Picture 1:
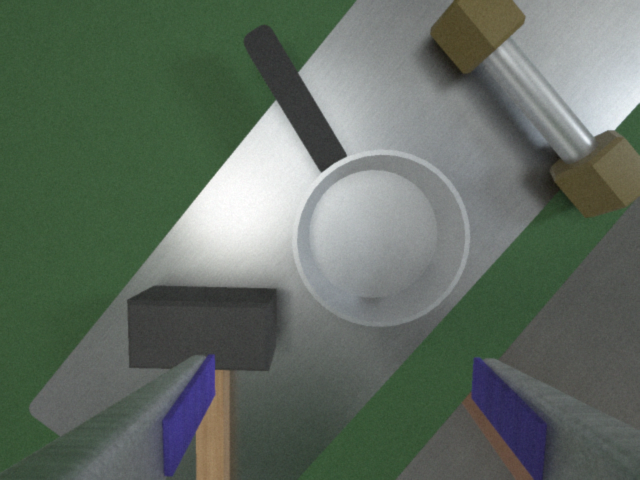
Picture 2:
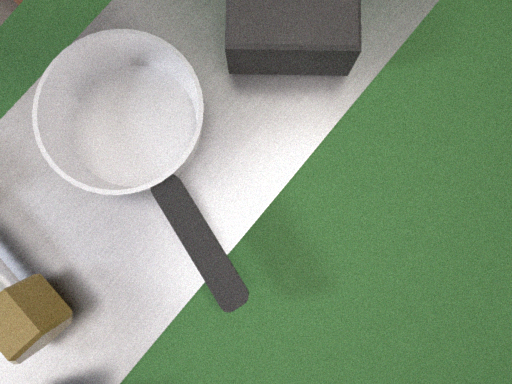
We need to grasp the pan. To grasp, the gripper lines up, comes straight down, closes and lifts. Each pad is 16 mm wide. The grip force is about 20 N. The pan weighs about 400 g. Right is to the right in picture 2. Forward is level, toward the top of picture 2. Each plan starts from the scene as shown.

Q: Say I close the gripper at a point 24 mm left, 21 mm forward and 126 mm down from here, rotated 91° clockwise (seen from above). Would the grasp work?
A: No.

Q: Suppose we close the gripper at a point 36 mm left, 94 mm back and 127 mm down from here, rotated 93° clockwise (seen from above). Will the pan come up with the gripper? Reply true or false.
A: false
